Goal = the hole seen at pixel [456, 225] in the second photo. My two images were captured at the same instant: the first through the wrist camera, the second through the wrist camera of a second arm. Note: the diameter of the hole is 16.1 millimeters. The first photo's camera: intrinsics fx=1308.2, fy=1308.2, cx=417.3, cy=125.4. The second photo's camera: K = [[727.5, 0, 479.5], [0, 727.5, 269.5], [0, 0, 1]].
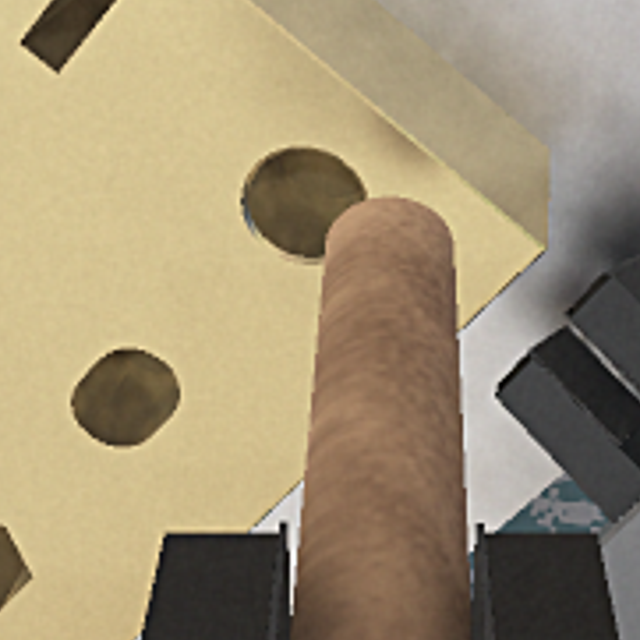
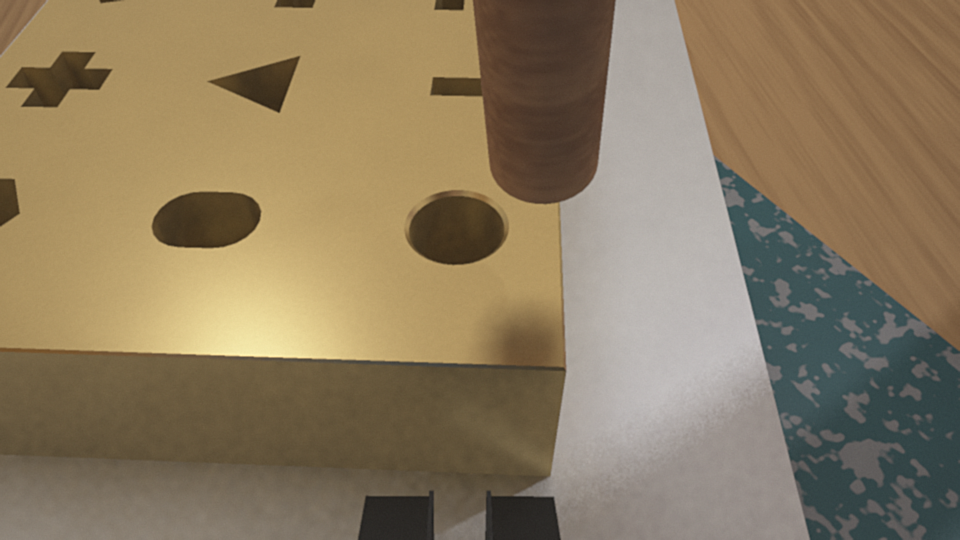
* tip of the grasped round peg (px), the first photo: (389, 249)
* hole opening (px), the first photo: (305, 206)
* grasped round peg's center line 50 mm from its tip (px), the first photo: (382, 609)
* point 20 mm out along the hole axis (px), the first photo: (274, 277)
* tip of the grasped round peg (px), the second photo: (543, 159)
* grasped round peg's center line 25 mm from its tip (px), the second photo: (543, 15)
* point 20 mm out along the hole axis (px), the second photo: (452, 130)
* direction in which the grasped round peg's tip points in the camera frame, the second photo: [0.07, 0.49, 0.87]
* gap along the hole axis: 21.2 mm
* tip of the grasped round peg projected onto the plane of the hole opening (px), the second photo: (535, 261)
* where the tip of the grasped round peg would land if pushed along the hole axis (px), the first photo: (410, 175)

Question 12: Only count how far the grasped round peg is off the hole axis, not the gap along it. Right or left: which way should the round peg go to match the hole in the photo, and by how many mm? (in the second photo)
Left, 13.0 mm

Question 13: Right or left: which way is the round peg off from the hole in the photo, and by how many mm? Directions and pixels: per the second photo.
Right, 13.0 mm

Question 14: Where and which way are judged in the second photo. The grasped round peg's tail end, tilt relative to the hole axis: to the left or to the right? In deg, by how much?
left, 4°

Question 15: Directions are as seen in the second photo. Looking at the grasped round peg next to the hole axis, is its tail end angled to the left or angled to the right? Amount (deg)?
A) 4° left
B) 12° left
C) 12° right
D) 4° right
A

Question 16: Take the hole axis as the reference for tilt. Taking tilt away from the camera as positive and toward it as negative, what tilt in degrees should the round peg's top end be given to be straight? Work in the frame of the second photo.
+11°

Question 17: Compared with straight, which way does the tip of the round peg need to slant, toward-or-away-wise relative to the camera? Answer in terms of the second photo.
Toward the camera

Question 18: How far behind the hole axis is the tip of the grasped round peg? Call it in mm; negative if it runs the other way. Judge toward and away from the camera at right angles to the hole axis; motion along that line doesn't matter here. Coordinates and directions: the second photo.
-7.7

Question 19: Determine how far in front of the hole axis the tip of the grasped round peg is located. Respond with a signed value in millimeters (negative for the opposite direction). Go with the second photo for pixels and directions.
7.7

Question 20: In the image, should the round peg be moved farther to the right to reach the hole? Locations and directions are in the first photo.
No

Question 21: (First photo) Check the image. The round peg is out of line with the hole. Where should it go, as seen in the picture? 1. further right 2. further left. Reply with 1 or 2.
2

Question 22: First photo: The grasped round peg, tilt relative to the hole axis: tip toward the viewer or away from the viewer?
toward
